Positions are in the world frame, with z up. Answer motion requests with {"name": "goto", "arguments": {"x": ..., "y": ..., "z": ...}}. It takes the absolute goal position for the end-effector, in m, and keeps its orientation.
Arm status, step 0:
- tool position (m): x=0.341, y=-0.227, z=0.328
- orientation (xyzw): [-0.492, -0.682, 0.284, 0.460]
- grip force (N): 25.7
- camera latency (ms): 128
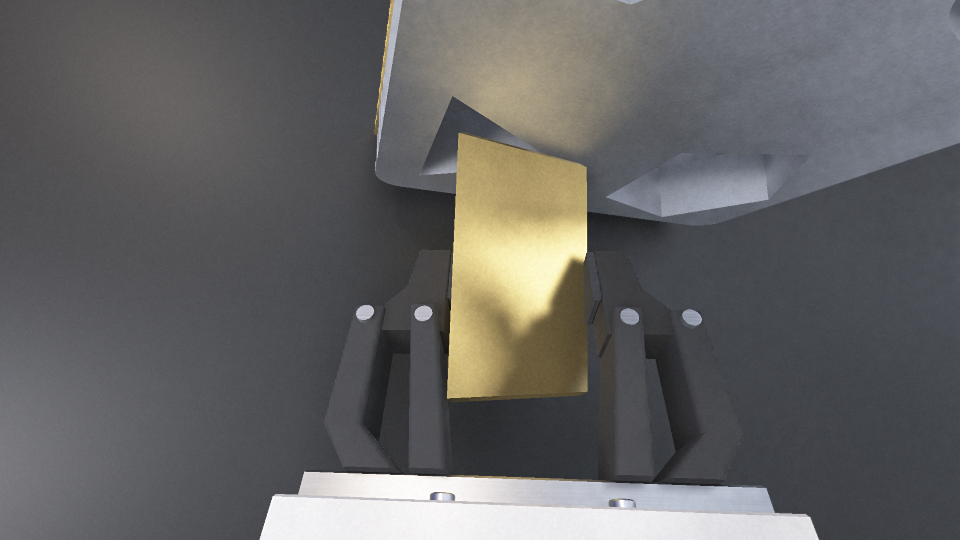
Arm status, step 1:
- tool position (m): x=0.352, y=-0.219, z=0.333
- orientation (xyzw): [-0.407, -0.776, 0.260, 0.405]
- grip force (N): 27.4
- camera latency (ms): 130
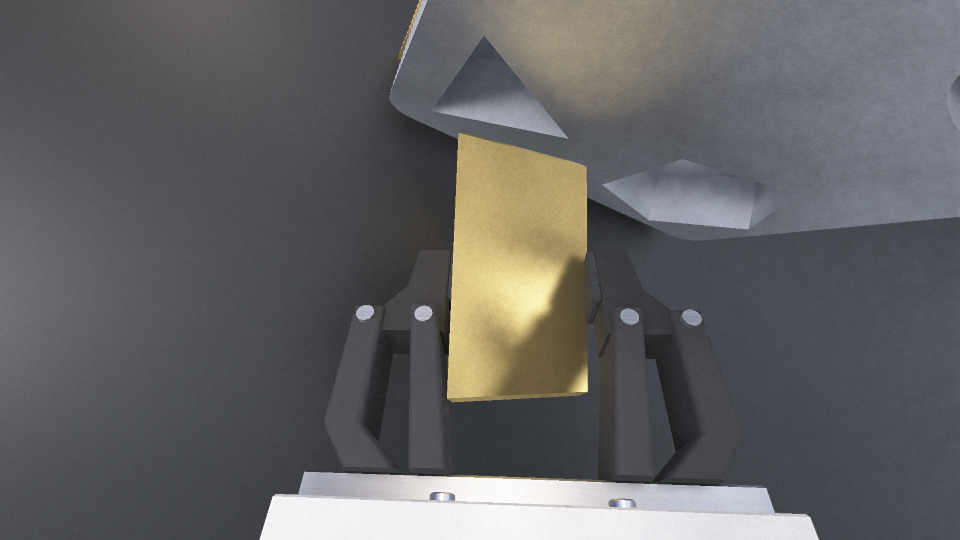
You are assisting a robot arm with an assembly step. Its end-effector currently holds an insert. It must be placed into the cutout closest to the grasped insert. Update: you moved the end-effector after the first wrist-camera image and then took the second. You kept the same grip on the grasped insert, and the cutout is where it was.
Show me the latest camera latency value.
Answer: 130 ms
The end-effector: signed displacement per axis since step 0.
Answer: x=0.011, y=0.008, z=0.005
